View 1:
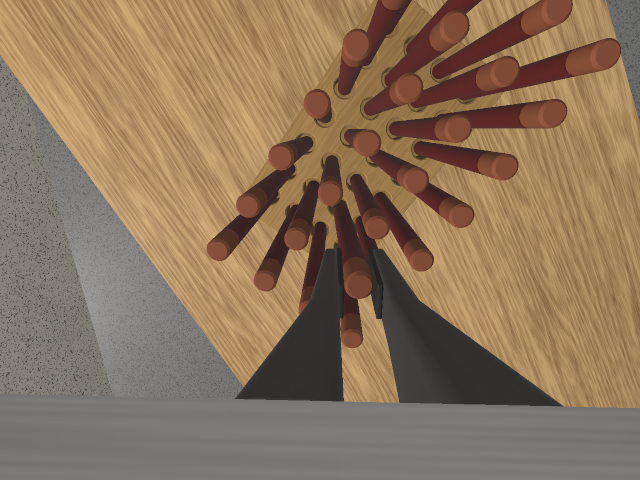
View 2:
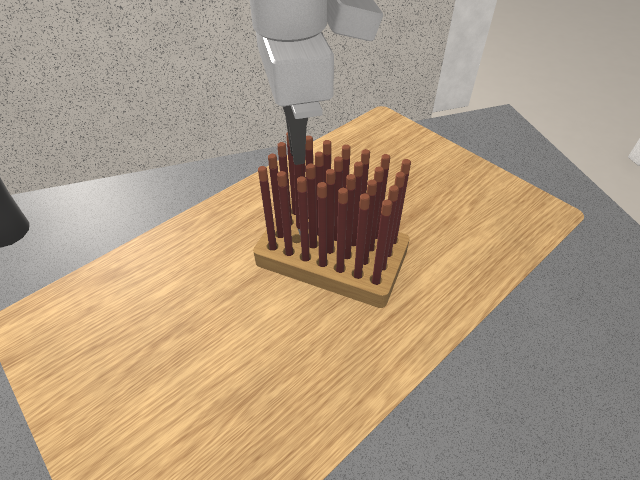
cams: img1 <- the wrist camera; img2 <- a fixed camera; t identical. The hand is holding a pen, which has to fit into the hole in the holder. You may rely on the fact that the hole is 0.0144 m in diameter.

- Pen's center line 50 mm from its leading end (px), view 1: (342, 216)
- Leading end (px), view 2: (300, 235)
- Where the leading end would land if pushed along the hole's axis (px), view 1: (338, 200)
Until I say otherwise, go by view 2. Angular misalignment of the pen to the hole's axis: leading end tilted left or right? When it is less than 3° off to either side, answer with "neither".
neither
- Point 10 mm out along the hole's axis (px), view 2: (296, 233)
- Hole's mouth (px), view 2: (296, 238)
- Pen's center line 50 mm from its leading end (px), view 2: (299, 207)
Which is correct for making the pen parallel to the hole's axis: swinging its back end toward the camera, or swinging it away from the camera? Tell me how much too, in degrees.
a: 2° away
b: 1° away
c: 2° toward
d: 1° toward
a
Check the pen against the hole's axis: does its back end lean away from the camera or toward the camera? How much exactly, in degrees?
Toward, 2°
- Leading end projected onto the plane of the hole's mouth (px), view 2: (300, 238)
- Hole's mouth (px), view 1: (338, 206)
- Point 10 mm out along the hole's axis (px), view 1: (338, 209)
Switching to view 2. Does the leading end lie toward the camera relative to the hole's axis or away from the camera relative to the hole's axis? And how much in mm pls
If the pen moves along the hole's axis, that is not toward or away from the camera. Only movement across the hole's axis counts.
Away, 0.5 mm
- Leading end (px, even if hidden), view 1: (338, 201)
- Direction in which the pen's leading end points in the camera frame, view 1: [0.01, -0.29, 0.96]
